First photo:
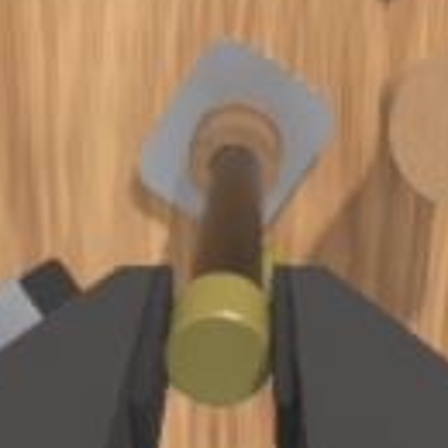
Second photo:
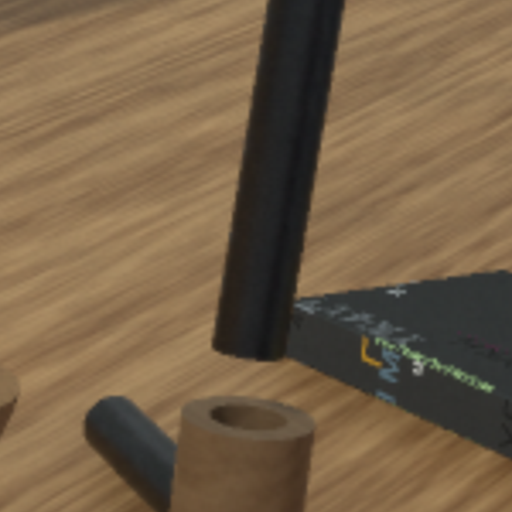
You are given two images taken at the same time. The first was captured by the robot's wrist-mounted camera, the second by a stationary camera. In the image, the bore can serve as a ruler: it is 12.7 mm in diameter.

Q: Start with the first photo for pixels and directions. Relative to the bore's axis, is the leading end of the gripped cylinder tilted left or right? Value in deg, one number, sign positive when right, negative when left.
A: 1
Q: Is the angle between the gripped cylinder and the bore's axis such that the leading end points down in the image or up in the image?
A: up
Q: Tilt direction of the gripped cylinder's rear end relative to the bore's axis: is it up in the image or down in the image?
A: down
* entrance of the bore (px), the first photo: (234, 169)
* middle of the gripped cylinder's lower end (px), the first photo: (236, 170)
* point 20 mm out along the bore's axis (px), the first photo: (232, 187)
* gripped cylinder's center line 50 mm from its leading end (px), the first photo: (227, 256)
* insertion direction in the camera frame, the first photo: [0.00, -0.39, 0.92]
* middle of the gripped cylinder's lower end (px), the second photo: (247, 351)
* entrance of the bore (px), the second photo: (248, 417)
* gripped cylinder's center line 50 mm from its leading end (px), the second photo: (300, 38)
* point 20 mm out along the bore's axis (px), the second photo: (263, 298)
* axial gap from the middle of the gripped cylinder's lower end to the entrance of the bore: 11.5 mm
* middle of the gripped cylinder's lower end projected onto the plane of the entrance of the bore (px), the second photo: (239, 420)
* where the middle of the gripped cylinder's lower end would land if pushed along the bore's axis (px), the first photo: (236, 160)
